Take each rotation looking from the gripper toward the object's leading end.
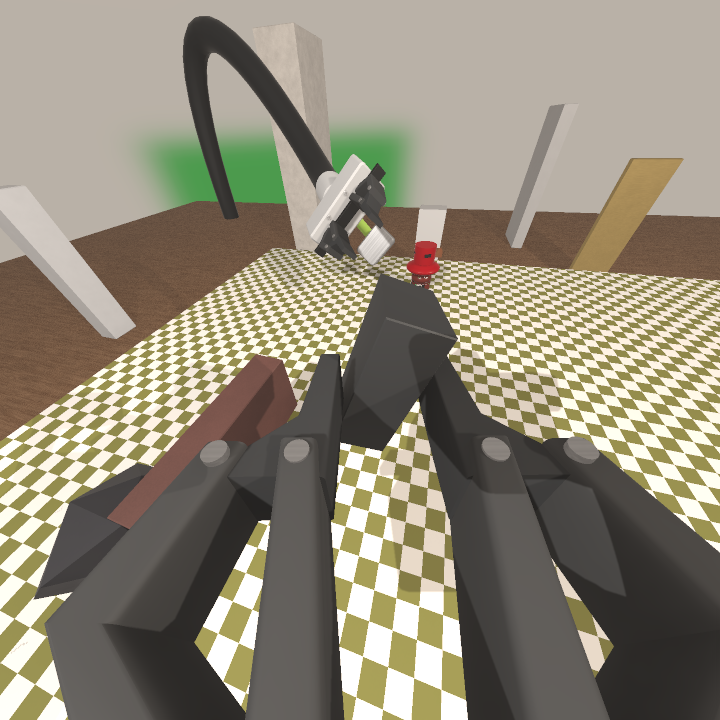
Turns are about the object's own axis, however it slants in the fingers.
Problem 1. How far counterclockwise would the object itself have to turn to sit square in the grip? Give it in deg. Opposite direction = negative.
19
